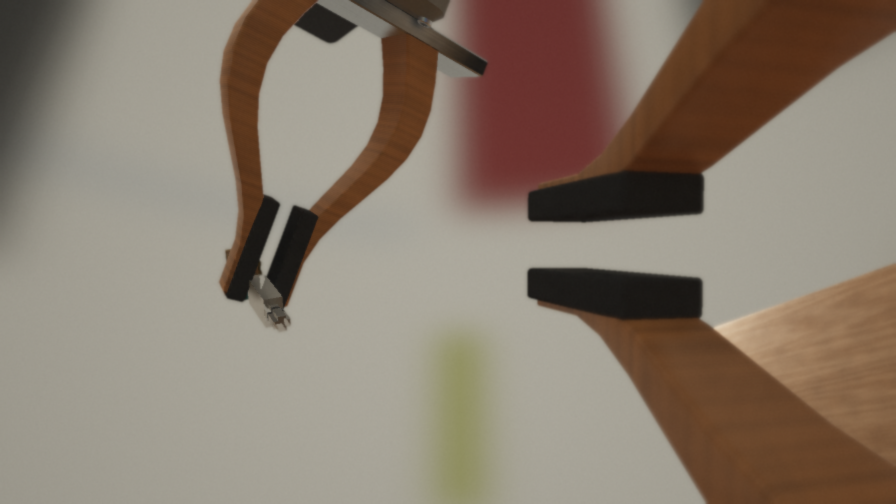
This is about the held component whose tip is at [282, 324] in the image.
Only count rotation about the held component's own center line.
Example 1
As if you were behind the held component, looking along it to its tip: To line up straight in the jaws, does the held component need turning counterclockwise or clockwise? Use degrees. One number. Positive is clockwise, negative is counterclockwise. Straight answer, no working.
-25

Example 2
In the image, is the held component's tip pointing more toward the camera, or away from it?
toward

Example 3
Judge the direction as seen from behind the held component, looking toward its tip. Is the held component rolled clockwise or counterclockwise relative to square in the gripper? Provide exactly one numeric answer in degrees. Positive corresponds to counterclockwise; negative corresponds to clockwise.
-25

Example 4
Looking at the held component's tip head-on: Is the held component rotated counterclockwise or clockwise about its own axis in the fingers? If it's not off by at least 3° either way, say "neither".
counterclockwise

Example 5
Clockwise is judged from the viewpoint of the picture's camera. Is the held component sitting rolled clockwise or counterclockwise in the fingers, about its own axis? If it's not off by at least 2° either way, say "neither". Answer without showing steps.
counterclockwise
